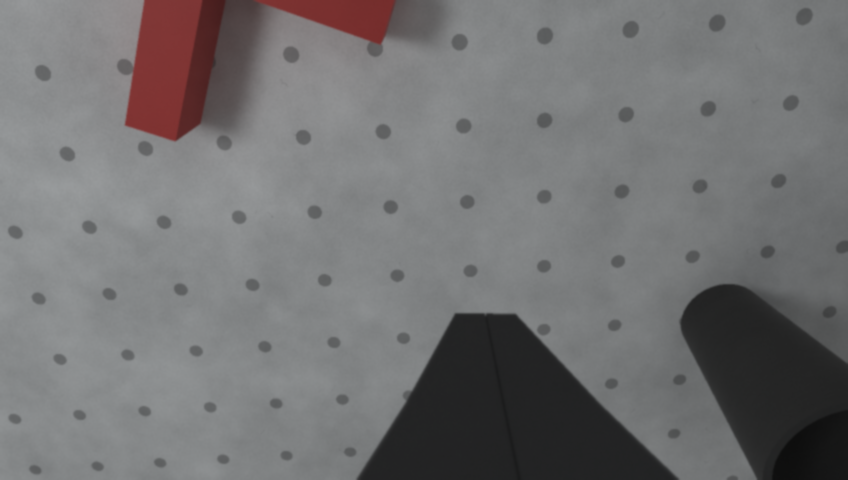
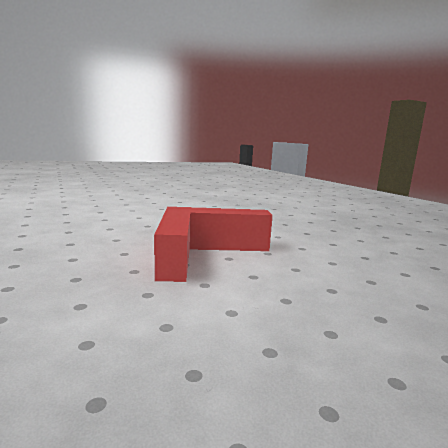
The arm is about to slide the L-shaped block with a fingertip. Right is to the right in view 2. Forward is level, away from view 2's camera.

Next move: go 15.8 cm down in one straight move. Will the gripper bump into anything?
No.
